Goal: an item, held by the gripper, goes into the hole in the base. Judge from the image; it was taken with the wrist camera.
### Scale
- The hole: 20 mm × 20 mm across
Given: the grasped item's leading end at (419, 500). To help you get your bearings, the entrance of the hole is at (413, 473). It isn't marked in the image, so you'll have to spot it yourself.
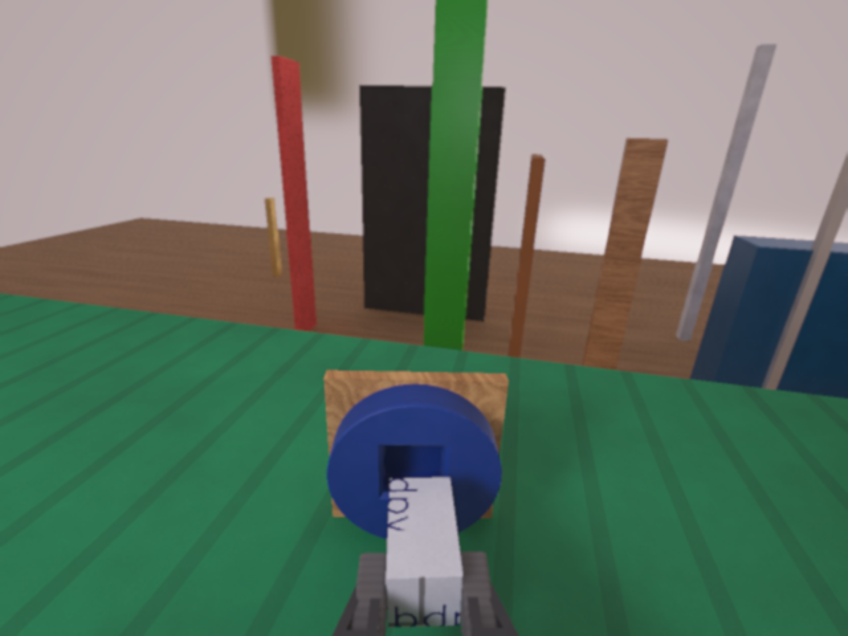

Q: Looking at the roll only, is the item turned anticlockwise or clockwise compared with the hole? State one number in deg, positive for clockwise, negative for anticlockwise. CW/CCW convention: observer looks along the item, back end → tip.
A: -1

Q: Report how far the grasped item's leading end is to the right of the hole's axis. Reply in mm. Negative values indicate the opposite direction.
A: +2

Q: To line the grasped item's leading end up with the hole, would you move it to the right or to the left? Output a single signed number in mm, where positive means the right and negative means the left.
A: -2

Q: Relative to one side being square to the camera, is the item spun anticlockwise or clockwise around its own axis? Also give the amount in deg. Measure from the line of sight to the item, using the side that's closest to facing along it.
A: 2 deg clockwise

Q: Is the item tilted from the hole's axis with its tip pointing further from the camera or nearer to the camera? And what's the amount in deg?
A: 0 deg

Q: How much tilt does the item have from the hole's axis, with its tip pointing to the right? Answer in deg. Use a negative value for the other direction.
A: -1

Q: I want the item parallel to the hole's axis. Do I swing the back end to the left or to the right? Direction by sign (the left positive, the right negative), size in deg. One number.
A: +1

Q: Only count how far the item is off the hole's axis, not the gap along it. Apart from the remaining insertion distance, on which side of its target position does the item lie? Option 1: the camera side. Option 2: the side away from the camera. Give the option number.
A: 2

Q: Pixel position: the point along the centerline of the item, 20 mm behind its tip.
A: (422, 556)

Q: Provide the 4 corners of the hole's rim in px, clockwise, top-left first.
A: (383, 448), (445, 449), (442, 496), (383, 495)

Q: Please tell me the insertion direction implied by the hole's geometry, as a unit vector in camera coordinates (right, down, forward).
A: [-0.02, -0.39, 0.92]

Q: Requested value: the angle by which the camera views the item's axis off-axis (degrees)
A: 45

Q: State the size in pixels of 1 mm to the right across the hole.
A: 3.0

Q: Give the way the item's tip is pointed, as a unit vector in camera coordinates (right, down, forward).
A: [-0.04, -0.39, 0.92]

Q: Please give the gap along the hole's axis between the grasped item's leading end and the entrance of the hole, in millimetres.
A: 8

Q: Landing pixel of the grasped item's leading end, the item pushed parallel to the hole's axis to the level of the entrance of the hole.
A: (419, 481)

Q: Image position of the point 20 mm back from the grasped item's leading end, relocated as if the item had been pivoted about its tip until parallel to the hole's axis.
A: (420, 556)
